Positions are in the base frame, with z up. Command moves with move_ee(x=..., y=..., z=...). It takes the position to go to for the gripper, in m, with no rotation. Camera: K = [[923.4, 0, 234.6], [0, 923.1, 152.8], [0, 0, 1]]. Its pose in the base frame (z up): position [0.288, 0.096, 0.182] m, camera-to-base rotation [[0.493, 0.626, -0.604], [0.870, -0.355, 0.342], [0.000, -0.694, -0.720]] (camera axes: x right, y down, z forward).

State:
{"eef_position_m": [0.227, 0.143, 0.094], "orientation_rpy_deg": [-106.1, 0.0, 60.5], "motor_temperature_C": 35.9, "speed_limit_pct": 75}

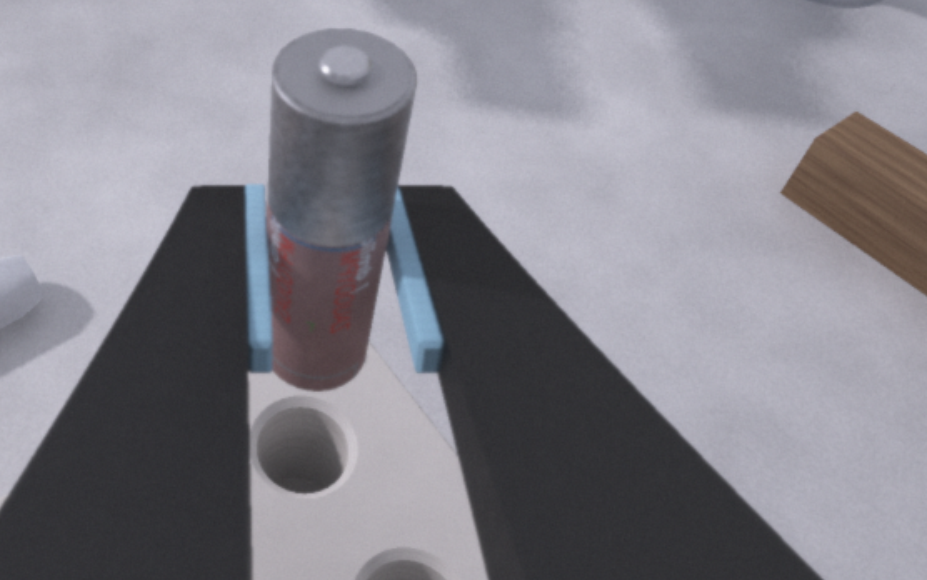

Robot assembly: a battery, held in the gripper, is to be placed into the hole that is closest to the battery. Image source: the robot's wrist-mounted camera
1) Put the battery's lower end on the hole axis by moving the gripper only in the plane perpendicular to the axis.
move_ee(x=0.227, y=0.143, z=0.094)

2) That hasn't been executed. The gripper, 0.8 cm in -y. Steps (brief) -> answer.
Now at [0.227, 0.143, 0.094]
Move by [0.000, -0.008, 0.000]
x: 0.227 + 0.000 = 0.227
y: 0.143 - 0.008 = 0.135
z: 0.094 + 0.000 = 0.094
=> move_ee(x=0.227, y=0.135, z=0.094)
